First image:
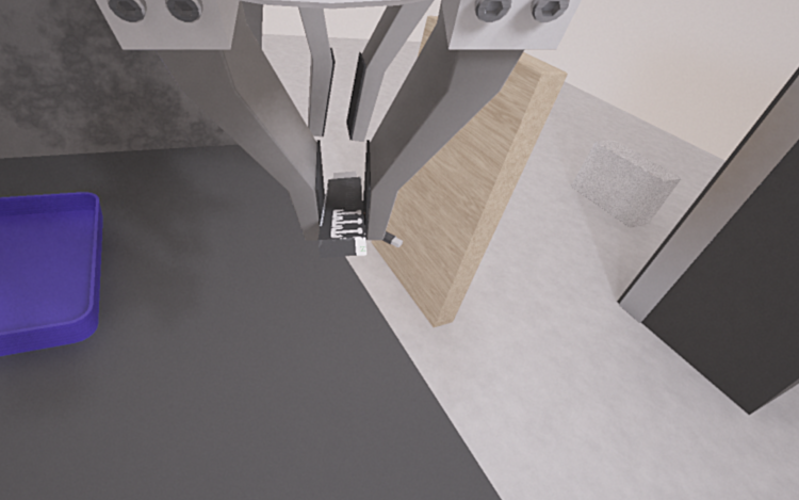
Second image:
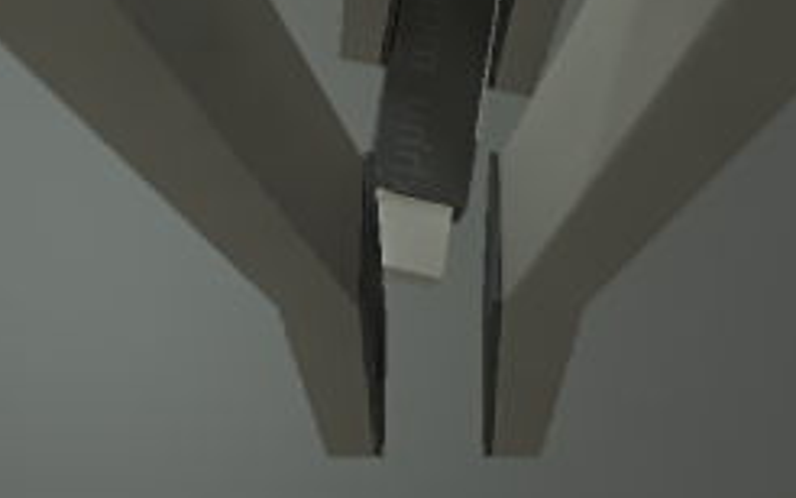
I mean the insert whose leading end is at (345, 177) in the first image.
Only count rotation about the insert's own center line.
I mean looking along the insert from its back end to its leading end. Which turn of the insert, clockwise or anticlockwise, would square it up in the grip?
Clockwise
